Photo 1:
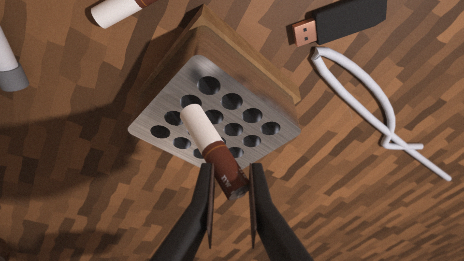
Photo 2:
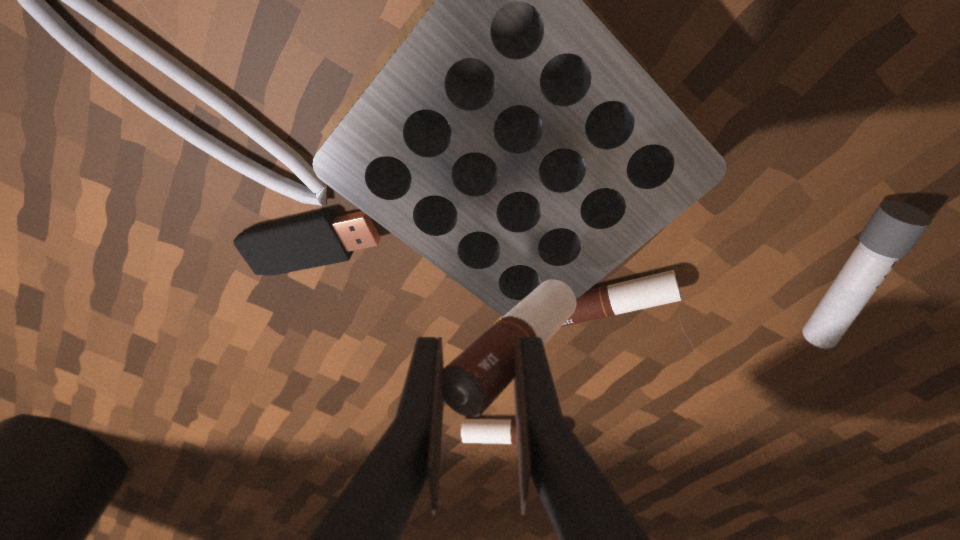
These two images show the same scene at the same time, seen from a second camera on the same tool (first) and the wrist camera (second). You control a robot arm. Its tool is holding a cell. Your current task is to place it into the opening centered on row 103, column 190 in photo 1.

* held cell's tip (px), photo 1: (190, 111)
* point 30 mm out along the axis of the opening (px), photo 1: (183, 149)
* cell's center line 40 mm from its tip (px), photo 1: (234, 184)
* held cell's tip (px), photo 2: (556, 299)
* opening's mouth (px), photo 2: (559, 247)
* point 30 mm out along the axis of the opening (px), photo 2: (577, 317)
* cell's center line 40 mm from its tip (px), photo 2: (472, 381)
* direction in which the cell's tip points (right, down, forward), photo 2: [0.50, -0.33, 0.80]
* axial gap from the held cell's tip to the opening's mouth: 14 mm
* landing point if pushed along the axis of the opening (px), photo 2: (550, 269)
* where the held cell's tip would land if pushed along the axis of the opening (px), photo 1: (193, 92)
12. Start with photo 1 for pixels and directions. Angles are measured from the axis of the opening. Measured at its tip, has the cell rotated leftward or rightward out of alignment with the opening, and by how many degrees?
Leftward, 31°
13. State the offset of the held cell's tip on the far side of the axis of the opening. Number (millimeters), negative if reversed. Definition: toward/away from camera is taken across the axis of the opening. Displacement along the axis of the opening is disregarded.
-7
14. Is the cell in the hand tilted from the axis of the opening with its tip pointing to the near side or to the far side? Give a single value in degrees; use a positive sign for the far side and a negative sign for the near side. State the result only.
-1
